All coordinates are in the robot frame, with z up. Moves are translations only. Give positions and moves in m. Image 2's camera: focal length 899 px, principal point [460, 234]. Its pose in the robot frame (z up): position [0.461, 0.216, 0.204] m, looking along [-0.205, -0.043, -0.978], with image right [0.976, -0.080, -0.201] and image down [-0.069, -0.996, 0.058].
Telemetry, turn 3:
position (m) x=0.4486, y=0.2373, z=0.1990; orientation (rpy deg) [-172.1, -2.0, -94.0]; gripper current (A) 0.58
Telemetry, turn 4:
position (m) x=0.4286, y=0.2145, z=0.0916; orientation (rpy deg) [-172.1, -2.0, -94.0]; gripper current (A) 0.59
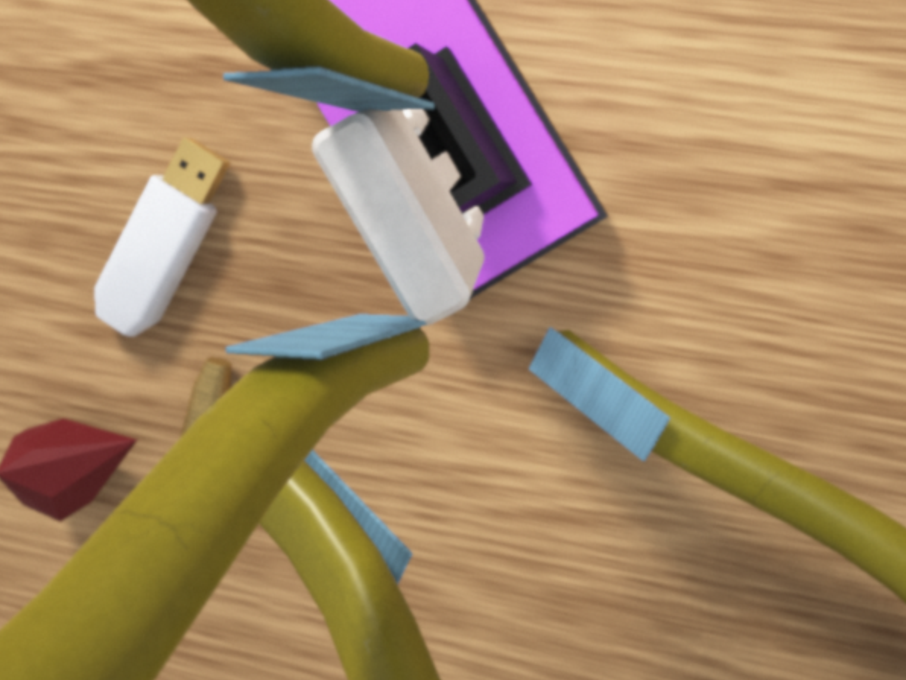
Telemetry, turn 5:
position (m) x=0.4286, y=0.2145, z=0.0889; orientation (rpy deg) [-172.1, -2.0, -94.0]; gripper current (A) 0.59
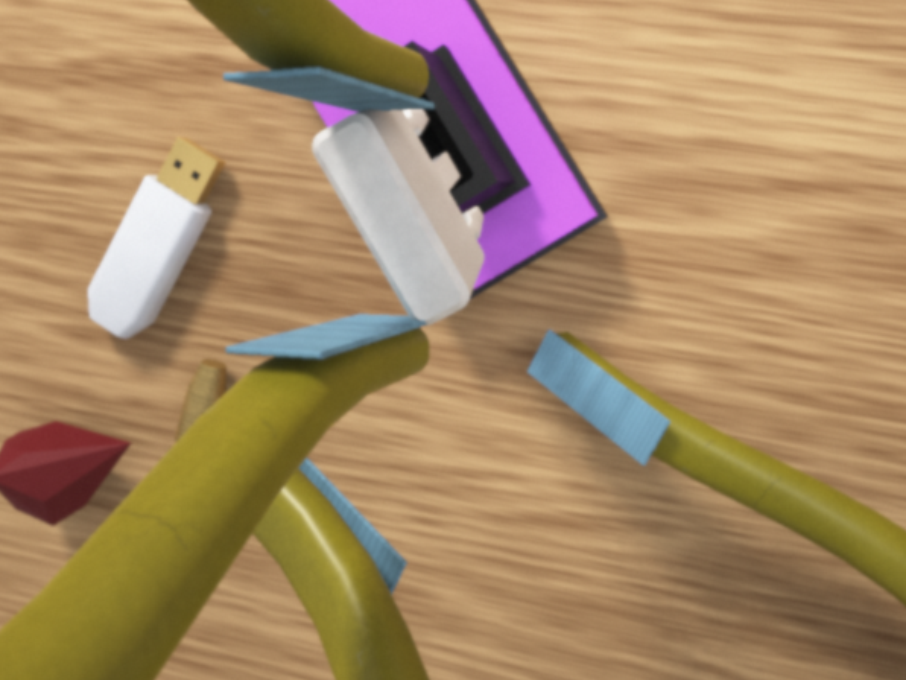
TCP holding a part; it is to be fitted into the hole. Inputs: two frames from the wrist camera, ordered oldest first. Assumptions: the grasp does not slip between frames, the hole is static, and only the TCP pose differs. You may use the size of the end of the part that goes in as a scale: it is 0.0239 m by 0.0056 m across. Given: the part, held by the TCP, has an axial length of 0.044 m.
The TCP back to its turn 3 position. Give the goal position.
x=0.4486, y=0.2373, z=0.1990

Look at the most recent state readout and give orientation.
[-172.1, -2.0, -94.0]
